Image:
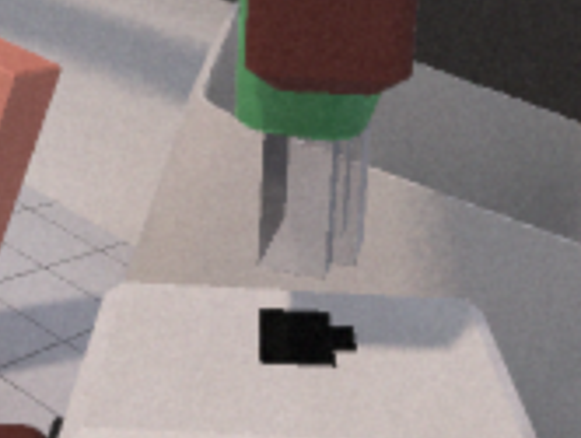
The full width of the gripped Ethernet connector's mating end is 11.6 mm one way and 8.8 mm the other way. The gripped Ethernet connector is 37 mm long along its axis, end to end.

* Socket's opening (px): (295, 336)
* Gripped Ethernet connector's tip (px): (304, 247)
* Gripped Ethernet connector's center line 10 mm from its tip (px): (309, 154)
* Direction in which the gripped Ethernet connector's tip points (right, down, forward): [-0.04, 0.97, 0.24]
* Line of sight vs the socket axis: 65.2 degrees
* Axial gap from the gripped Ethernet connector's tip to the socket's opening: 8.4 mm
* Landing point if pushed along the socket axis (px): (299, 327)
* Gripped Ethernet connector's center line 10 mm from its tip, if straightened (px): (309, 150)
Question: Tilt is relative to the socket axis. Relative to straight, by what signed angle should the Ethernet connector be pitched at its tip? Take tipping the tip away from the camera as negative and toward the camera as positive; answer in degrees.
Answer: +6.3°
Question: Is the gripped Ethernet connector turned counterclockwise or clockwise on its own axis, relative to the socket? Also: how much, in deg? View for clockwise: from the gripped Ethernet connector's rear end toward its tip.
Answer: Clockwise, 14.0 degrees
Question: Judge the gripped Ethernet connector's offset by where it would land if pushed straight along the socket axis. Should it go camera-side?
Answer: Yes.
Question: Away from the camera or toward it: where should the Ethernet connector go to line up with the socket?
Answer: Toward it
